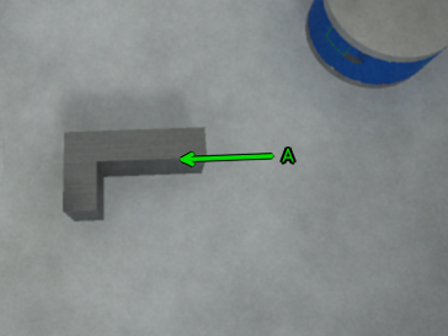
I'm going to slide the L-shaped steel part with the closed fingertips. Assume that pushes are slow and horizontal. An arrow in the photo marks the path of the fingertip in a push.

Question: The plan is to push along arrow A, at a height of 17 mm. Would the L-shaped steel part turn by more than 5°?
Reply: No.
